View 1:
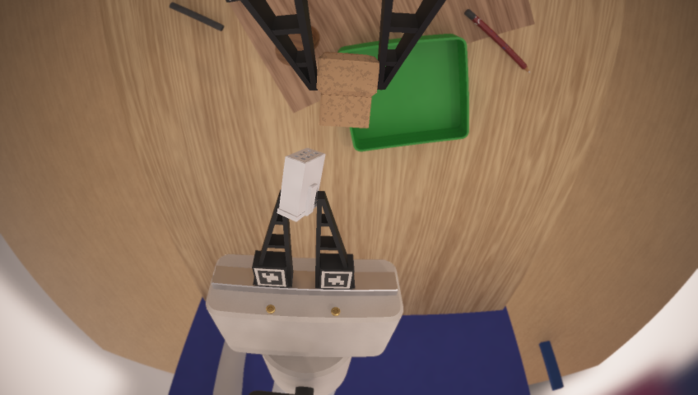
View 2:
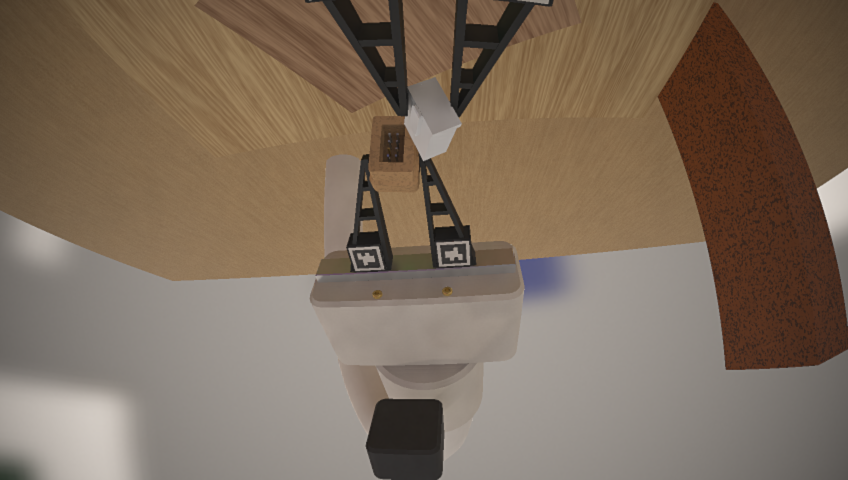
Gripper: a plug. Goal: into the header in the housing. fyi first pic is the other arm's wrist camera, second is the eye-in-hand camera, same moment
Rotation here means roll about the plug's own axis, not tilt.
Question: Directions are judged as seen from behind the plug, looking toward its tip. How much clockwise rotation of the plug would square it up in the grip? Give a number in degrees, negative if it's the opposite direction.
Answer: +28
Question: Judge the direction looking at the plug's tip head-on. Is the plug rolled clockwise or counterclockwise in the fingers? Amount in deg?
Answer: clockwise, 28°
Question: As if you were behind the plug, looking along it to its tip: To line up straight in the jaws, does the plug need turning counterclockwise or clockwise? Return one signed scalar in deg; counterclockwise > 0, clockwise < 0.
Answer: -28
